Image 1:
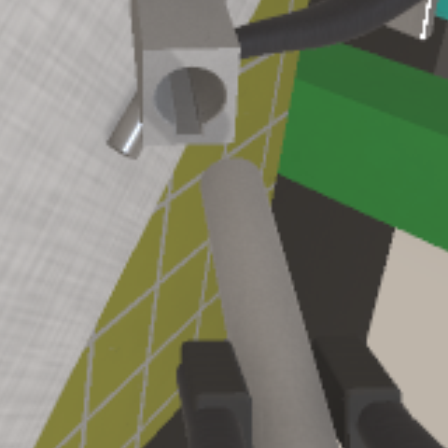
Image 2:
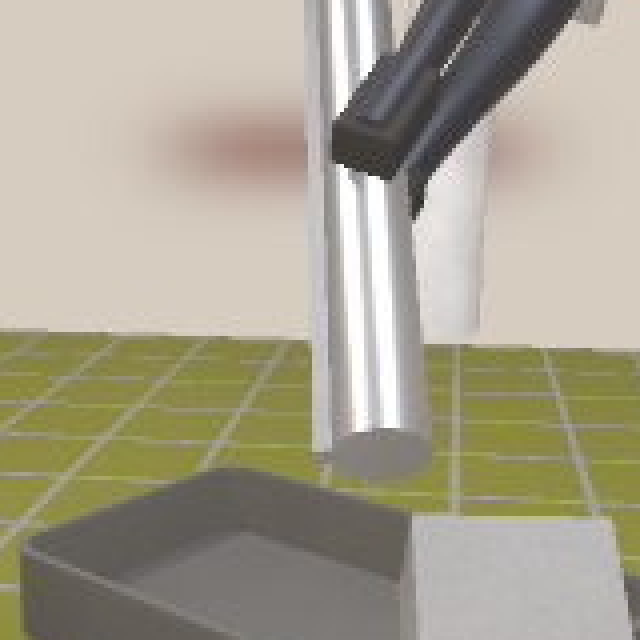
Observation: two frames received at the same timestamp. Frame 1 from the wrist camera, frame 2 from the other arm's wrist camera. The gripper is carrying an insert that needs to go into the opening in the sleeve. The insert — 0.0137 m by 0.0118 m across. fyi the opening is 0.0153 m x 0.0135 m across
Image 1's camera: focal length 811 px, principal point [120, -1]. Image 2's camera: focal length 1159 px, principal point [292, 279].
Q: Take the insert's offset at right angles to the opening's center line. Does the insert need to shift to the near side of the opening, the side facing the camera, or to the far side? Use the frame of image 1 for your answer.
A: near
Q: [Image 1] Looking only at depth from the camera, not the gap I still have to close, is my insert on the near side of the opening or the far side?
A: It's on the far side.
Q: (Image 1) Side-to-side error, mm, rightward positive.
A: 4.2 mm
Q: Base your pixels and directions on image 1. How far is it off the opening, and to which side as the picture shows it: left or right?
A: 4.2 mm to the right
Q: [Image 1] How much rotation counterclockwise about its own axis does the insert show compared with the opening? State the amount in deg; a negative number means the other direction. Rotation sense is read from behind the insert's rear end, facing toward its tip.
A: -4
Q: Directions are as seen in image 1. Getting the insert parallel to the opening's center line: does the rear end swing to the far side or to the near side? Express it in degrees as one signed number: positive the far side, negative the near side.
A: -1
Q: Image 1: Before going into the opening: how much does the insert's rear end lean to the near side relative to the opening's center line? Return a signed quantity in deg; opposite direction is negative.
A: -1
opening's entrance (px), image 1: [190, 98]
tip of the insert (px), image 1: [231, 182]
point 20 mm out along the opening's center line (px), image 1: [203, 165]
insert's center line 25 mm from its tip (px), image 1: [255, 286]
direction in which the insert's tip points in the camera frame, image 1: [-0.04, -0.47, 0.88]
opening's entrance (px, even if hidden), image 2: [499, 553]
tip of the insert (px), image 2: [381, 455]
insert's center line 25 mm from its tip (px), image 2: [371, 286]
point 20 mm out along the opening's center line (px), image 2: [483, 407]
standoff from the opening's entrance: 8.3 mm
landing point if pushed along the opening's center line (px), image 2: [384, 521]
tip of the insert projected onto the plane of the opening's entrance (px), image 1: [224, 154]
